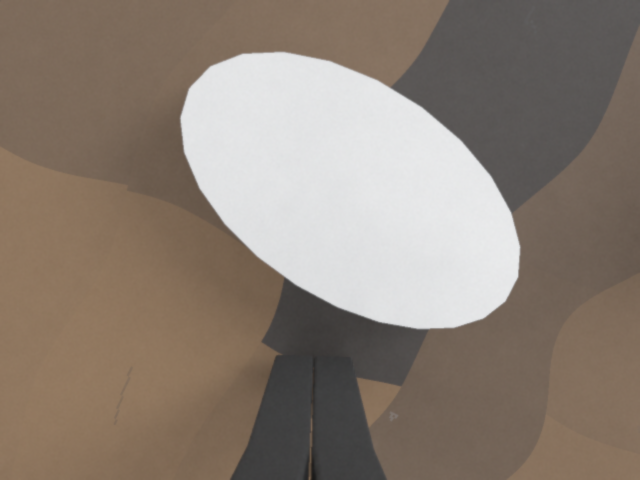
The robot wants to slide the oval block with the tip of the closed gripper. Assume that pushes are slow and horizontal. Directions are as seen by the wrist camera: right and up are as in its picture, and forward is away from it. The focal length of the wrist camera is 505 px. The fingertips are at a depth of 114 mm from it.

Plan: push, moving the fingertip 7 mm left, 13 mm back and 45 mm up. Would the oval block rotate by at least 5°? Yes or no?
Yes
